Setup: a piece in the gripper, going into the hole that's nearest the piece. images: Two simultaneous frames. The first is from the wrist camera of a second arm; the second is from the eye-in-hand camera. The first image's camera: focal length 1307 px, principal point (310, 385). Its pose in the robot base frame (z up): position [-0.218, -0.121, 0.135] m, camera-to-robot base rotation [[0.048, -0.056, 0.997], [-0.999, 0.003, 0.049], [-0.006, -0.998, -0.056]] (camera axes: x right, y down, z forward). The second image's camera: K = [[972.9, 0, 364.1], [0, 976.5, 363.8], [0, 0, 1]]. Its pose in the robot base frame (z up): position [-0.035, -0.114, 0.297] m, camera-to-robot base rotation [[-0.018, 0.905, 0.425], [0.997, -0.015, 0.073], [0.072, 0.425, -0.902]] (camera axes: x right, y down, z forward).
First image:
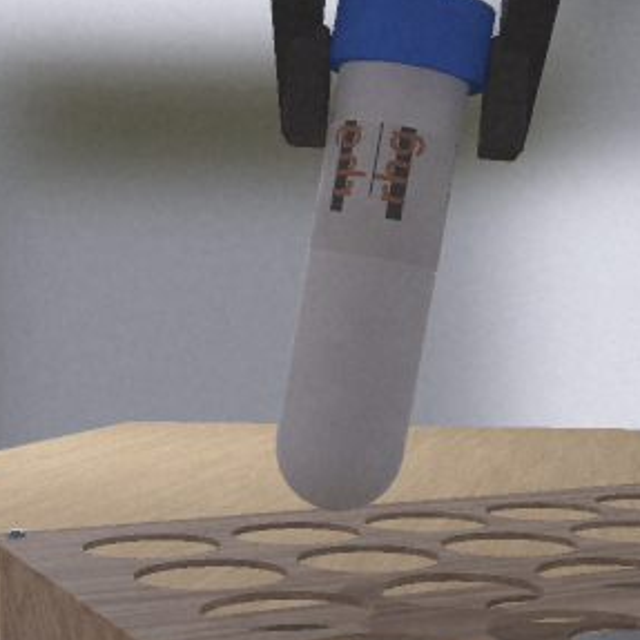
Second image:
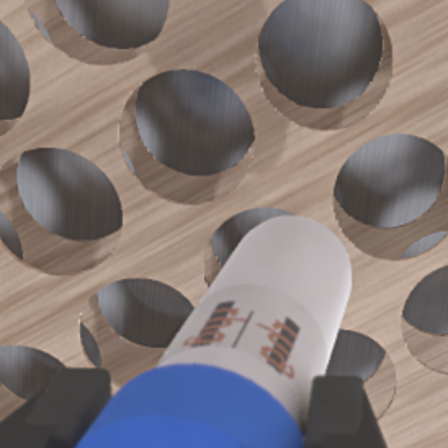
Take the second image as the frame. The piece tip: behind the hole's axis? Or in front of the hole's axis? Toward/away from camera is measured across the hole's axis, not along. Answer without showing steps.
In front

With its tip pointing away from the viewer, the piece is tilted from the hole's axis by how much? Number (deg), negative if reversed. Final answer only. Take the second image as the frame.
-1

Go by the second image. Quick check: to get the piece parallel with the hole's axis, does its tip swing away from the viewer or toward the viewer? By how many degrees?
Away, 1°

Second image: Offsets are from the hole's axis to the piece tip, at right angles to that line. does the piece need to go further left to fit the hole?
yes

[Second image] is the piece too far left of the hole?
no

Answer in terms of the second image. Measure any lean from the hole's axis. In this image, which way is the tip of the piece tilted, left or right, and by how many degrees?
Right, 10 degrees

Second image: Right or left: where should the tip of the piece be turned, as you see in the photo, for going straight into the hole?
left

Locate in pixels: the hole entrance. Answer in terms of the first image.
(368, 557)

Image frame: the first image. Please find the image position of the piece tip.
(328, 508)

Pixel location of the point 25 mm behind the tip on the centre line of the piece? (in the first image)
(351, 381)

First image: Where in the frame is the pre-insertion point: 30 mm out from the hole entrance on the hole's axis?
(368, 406)

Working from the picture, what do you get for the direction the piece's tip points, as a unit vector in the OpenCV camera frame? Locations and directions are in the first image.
[-0.17, 0.98, 0.05]

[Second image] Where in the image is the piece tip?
(301, 257)

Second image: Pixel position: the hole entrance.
(266, 269)

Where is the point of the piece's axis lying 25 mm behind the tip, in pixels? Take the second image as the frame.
(279, 300)

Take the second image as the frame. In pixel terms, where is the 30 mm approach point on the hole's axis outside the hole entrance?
(264, 320)

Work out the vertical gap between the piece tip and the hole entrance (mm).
10.8 mm

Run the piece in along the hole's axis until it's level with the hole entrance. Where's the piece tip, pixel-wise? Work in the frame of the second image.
(300, 241)

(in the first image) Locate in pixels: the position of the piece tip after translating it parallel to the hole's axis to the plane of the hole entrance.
(328, 563)
